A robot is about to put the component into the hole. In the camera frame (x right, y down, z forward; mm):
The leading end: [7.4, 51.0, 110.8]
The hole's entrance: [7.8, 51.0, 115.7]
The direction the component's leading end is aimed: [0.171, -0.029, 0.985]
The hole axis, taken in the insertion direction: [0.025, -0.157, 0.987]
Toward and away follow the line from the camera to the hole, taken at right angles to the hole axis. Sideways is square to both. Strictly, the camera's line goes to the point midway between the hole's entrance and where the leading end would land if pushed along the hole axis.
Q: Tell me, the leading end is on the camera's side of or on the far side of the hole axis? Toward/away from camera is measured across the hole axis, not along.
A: camera's side
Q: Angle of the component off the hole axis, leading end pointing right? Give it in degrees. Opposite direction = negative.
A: 8
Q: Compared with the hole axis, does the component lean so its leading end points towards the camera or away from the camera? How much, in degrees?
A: away, 8 deg
